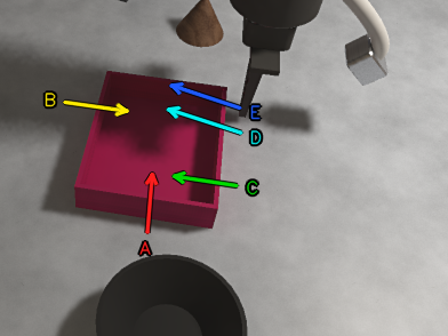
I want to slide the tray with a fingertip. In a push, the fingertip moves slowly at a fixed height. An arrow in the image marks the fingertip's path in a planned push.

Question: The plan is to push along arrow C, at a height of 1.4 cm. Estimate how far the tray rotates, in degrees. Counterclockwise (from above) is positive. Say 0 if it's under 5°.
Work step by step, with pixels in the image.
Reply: The push goes from (236, 185) to (174, 176).
In the image, it goes mostly left.
The center of mass is at (155, 147).
The push's line passes below the center of mass.
Pushing left, below the center of mass, turns it clockwise.
Answer: -13
